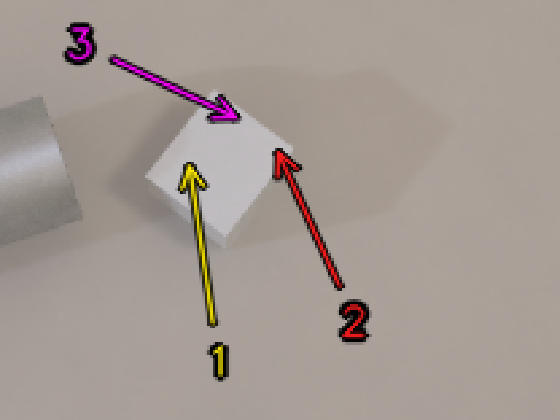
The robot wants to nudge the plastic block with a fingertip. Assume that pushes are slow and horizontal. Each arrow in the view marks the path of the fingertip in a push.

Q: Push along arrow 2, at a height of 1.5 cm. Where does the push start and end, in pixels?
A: From (339, 286) to (278, 153)

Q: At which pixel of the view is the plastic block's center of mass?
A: (220, 170)

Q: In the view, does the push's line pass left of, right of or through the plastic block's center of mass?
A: Right of it

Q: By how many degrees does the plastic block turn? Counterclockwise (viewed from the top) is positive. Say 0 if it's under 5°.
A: 23
